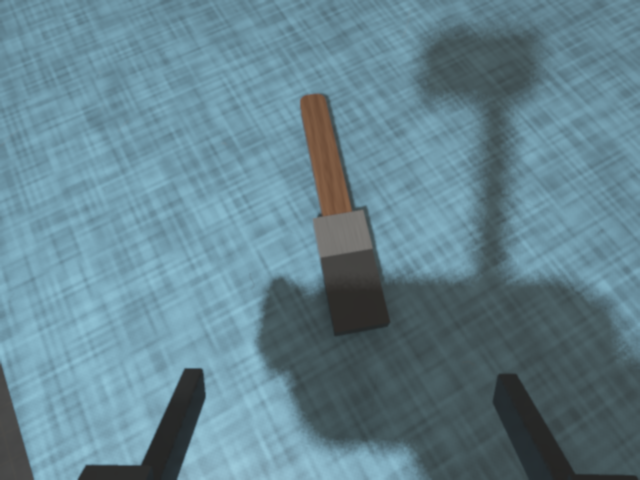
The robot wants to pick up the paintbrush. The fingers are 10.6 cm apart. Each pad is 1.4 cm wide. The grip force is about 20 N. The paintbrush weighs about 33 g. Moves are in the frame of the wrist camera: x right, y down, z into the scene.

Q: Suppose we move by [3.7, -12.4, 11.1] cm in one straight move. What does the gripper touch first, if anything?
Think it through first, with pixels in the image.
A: Path of the gripper's tip: [349, 384] to [398, 124]
Height above the table: 9.1 cm to 3.6 cm
Nothing is in the way.
Answer: Nothing

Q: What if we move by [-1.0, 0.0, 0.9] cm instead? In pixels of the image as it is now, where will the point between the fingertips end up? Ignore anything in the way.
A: [322, 376]

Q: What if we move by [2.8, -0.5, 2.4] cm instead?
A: [411, 354]

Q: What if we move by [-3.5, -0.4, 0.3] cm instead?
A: [255, 371]

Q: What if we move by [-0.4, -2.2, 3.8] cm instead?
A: [334, 308]

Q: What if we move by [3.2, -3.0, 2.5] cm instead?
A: [420, 295]

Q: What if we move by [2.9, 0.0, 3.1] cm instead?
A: [411, 361]

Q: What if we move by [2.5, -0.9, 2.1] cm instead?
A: [407, 346]
